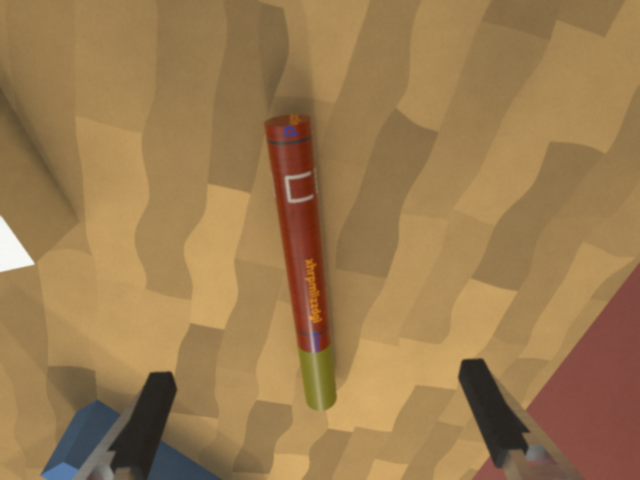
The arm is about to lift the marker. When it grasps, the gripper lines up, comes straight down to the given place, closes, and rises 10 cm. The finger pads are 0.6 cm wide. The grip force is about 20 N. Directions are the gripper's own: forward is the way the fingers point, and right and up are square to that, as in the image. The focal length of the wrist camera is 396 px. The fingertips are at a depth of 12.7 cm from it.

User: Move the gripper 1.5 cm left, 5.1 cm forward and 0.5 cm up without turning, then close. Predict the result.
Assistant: It's held firmly, and lifts cleanly.

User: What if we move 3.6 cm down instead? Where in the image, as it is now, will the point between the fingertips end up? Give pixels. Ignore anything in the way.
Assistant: (320, 443)

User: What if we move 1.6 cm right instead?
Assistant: (367, 372)

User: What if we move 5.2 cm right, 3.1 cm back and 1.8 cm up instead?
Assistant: (543, 417)

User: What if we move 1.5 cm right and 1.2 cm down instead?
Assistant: (364, 397)
